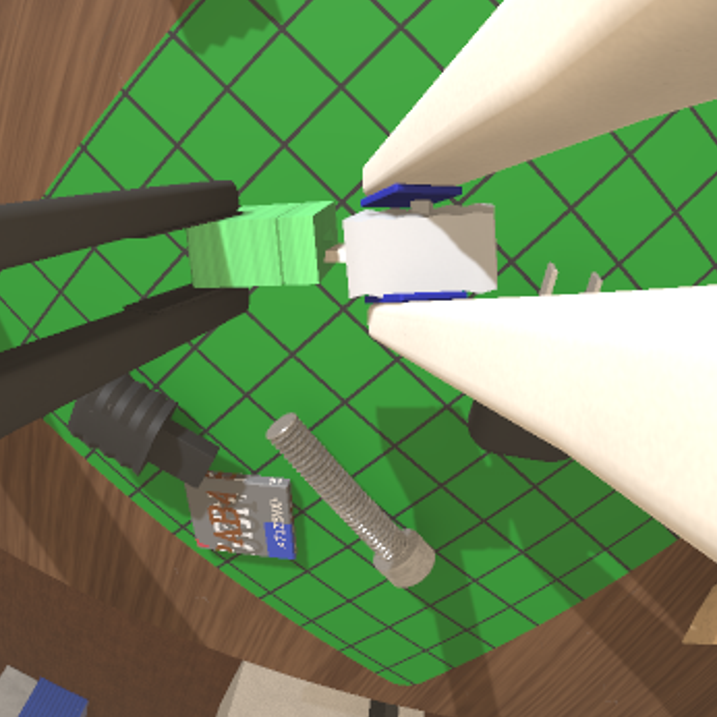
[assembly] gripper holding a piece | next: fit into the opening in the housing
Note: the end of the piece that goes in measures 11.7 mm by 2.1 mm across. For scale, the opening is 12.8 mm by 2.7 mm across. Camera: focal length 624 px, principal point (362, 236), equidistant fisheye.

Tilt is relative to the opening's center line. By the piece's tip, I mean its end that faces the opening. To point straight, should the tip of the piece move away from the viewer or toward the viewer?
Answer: toward
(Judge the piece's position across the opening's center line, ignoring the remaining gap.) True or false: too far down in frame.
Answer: True
